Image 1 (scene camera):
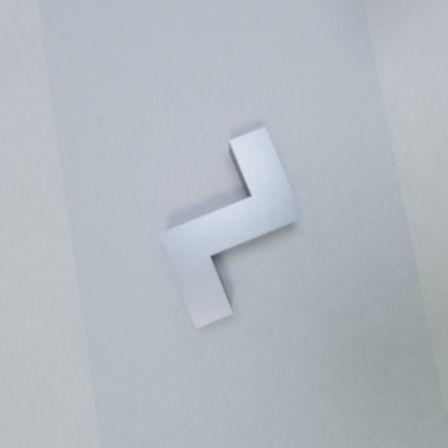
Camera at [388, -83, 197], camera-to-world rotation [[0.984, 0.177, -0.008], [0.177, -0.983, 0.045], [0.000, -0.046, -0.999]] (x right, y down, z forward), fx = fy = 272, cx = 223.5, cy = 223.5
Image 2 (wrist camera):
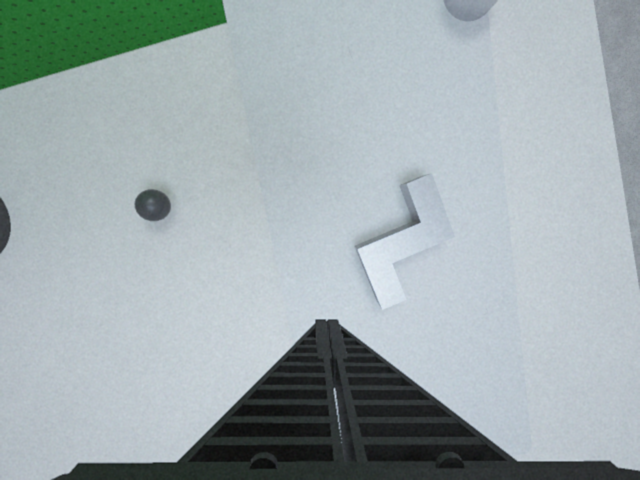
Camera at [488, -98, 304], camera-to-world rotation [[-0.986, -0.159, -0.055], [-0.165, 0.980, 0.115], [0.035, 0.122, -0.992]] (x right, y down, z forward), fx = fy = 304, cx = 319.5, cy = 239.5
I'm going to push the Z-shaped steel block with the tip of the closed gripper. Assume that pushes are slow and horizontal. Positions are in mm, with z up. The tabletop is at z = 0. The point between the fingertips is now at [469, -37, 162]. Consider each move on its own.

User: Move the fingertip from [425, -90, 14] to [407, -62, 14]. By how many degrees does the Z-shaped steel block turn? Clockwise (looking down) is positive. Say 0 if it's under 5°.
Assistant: -21

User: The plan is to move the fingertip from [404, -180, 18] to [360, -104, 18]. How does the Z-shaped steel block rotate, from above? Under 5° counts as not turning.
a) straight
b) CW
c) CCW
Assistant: b

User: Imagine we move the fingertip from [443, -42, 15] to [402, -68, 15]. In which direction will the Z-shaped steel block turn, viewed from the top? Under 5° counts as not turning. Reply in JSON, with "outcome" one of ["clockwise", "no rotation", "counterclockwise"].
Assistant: {"outcome": "no rotation"}

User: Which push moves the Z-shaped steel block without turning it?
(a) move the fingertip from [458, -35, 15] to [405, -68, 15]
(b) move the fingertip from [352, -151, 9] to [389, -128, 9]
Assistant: (a)

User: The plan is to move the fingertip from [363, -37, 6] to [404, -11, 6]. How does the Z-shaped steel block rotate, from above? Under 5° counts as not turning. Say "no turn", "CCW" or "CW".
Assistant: CW

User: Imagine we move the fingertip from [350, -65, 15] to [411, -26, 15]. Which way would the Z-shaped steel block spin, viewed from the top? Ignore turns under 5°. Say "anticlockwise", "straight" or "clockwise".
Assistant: clockwise

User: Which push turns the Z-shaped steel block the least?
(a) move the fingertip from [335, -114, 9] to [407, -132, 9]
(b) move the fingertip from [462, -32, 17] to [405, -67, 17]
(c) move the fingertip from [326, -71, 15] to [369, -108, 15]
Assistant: (b)
